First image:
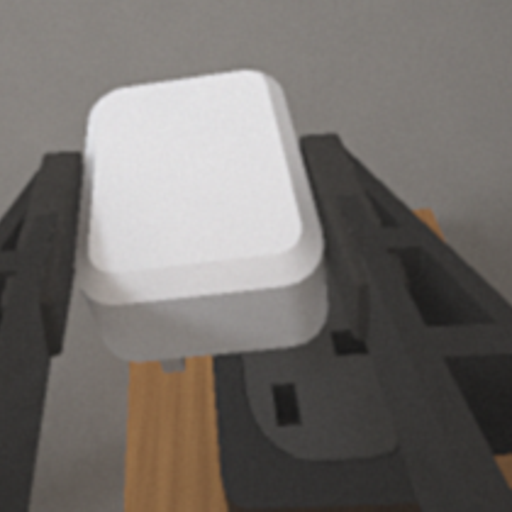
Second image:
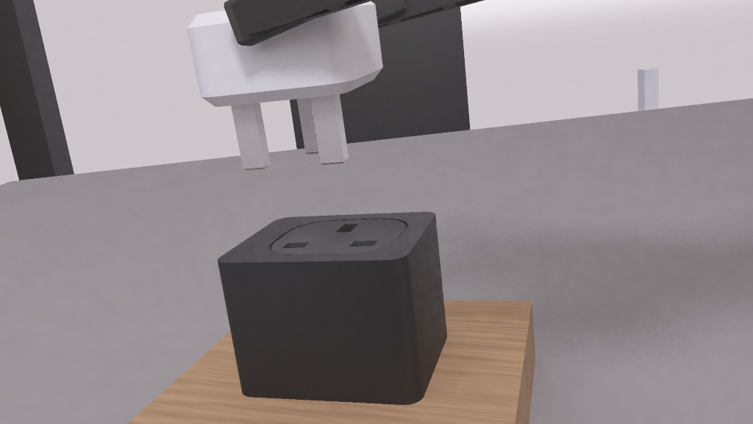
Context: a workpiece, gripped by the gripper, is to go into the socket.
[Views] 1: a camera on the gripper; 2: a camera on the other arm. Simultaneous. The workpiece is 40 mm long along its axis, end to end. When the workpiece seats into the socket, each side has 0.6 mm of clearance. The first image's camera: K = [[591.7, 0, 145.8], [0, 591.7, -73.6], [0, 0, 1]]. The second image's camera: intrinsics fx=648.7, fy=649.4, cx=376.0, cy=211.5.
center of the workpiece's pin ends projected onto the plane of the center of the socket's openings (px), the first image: [229, 358]

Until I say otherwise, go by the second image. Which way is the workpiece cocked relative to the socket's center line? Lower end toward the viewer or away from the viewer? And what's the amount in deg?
away, 2°
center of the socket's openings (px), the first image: [319, 343]
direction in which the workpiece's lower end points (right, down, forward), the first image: [0.19, 0.85, 0.49]
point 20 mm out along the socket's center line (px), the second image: [331, 173]

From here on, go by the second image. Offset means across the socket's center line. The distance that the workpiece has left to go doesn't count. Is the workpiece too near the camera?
Yes

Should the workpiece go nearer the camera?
No
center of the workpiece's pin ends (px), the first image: [218, 288]
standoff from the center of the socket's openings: 29 mm
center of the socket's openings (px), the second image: [339, 234]

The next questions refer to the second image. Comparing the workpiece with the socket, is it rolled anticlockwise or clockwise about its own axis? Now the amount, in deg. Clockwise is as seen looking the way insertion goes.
anticlockwise, 1°

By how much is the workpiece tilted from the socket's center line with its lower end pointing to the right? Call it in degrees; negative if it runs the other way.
1
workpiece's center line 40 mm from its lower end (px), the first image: [187, 158]
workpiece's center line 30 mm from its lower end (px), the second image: [290, 45]
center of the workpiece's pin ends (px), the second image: [308, 157]
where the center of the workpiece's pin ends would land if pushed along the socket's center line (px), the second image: [322, 256]
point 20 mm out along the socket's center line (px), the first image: [319, 295]
